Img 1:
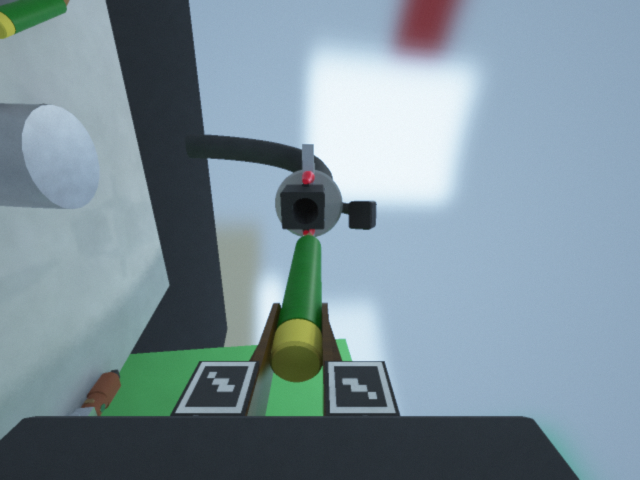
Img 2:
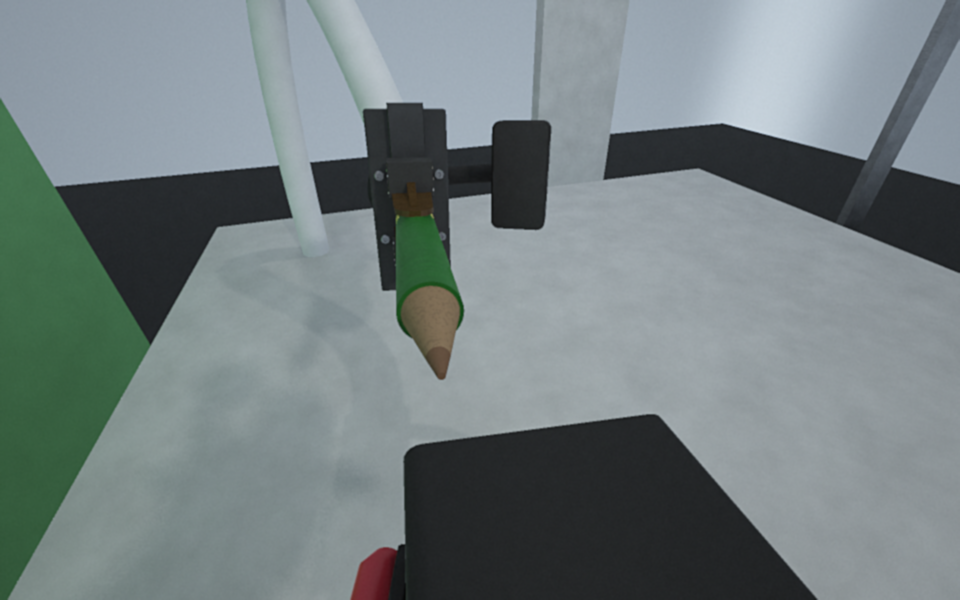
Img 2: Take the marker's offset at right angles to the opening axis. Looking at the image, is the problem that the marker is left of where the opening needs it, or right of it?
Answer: It's left of it.
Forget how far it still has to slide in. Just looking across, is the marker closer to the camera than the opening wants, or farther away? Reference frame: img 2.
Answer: closer
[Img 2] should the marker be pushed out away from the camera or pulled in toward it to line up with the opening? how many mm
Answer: pushed out away from the camera, 6.9 mm
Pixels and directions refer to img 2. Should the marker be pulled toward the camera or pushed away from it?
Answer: pushed
